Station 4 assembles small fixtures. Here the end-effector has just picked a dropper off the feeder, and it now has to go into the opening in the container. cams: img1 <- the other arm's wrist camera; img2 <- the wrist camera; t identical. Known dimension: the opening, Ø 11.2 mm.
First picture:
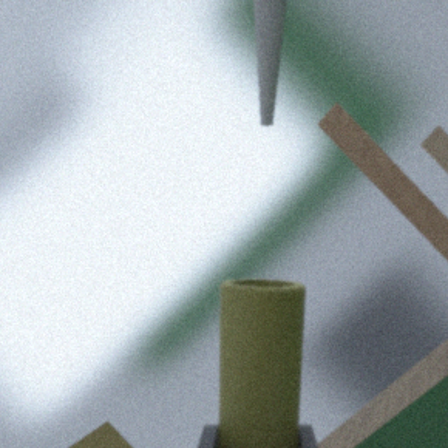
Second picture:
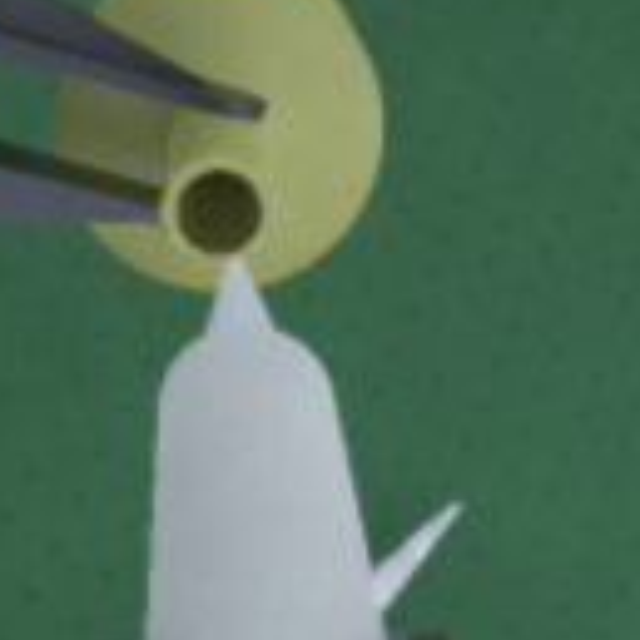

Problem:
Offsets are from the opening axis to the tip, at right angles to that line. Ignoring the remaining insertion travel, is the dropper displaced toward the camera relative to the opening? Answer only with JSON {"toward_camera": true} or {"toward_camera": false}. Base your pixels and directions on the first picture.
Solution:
{"toward_camera": false}
